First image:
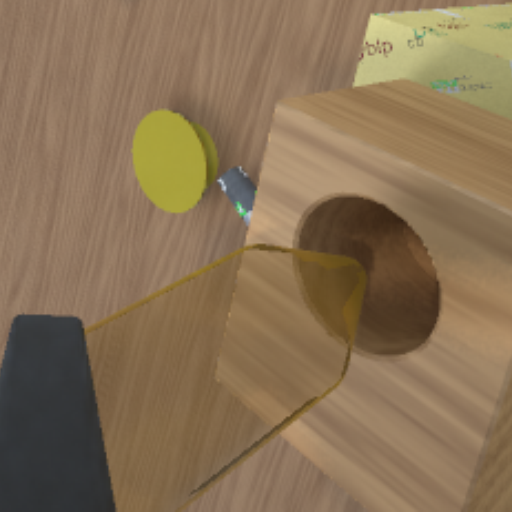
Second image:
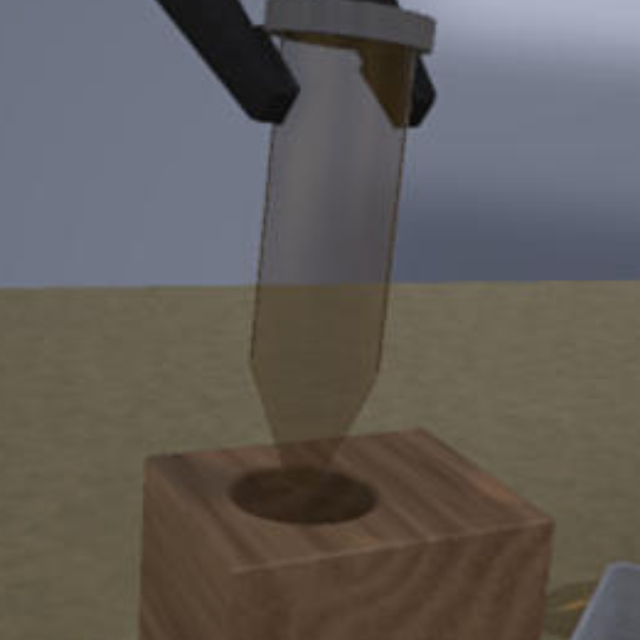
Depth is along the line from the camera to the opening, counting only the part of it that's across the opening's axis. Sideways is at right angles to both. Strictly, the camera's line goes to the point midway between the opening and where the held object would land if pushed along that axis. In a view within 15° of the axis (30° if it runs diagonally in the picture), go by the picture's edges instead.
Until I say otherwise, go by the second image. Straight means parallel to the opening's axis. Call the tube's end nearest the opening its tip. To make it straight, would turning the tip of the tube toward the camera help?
No

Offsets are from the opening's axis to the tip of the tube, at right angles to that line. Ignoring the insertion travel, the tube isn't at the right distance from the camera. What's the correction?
Move it farther from the camera.

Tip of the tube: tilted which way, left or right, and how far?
2° to the left

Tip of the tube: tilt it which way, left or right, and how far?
2° to the right
